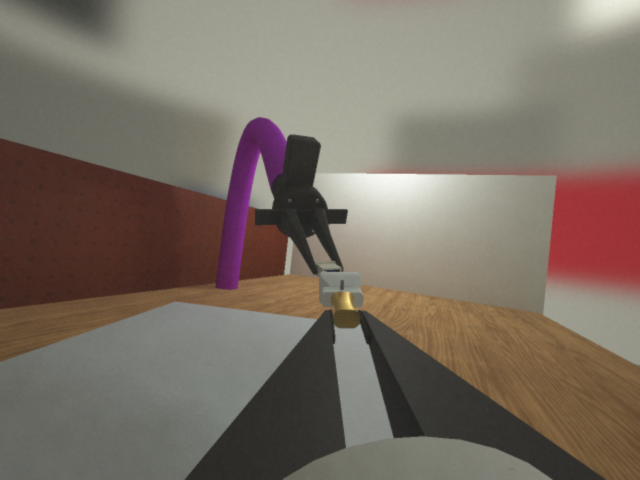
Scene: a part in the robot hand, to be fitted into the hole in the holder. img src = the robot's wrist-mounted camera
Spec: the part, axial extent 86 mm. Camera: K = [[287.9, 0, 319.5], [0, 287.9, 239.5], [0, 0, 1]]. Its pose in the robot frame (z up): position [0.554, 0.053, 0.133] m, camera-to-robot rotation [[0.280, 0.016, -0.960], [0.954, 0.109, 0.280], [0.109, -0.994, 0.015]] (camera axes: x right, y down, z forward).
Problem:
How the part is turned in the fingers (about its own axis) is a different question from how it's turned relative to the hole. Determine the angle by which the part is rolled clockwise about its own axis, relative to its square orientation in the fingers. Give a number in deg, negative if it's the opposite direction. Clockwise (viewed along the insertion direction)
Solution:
0

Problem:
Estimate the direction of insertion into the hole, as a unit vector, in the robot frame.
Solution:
[-1.00, 0.00, 0.10]

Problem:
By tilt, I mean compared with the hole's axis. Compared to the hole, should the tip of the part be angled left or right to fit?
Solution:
Left.

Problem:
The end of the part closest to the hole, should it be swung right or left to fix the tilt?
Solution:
It should be swung left.

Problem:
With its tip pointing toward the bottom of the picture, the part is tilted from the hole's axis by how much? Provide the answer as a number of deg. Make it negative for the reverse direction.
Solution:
-2

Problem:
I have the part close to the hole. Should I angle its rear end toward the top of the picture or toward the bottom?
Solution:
Top

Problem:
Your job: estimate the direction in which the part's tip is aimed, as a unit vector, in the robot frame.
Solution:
[-0.95, 0.26, 0.17]

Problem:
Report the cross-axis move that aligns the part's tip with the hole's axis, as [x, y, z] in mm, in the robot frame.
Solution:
[0.0, -2.6, -0.5]

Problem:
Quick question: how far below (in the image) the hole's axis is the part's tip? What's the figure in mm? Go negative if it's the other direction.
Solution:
0

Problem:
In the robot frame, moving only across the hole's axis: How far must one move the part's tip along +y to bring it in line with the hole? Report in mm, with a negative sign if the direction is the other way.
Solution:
-3
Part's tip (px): [337, 275]
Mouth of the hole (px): [332, 274]
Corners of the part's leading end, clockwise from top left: [329, 271], [344, 271], [344, 279], [329, 278]
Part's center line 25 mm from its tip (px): [339, 284]
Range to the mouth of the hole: 24.9 cm
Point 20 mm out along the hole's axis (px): [340, 280]
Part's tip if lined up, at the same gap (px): [334, 275]
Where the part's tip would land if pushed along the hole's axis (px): [335, 274]
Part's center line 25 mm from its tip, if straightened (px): [347, 283]
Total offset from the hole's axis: 3 mm
